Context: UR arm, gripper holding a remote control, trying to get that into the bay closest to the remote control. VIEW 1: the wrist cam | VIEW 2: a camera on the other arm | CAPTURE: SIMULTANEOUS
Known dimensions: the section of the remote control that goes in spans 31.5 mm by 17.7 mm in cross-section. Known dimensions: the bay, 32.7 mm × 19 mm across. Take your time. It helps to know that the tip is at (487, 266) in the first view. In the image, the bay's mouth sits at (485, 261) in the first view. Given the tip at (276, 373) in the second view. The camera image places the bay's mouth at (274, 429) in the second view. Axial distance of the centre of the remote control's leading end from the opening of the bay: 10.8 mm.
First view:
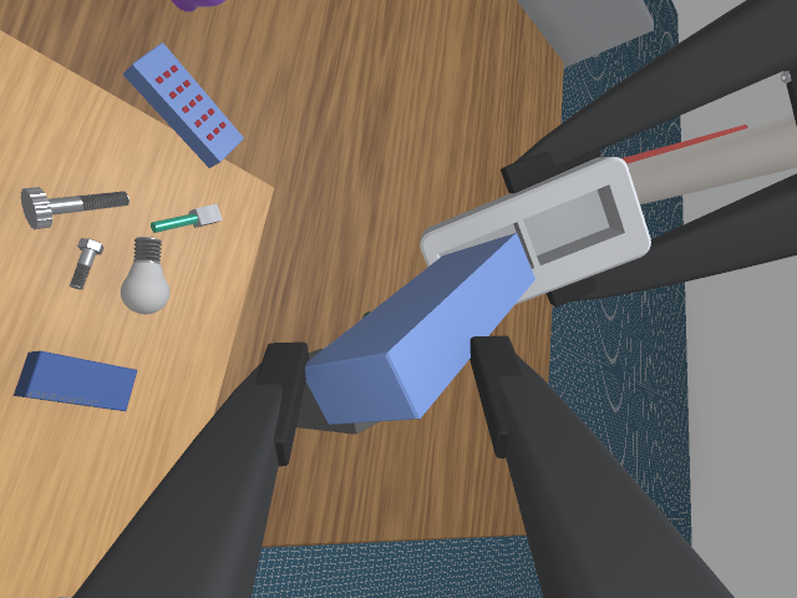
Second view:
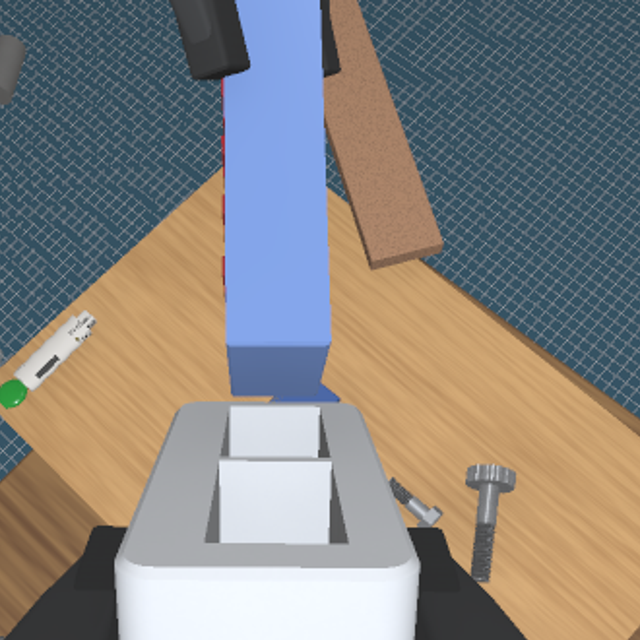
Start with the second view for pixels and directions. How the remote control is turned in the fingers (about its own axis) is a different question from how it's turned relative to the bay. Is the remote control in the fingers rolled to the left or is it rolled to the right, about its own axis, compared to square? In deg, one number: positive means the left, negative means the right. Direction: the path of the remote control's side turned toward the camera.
-28
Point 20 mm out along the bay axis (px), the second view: (275, 324)
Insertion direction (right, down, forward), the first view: [0.07, -0.25, 0.97]

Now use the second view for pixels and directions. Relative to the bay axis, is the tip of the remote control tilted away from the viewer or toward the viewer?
Toward

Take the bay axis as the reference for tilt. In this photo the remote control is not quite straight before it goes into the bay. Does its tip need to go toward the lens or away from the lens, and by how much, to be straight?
Away from the lens, 31°
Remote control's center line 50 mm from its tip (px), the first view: (419, 330)
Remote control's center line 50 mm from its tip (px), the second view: (271, 133)
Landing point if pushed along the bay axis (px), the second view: (275, 429)
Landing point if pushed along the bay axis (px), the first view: (484, 261)
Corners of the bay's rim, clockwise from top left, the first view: (436, 254), (517, 221), (534, 268), (454, 299)

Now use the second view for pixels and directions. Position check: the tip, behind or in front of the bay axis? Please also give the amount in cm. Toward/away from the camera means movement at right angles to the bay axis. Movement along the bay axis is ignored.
0.00 cm
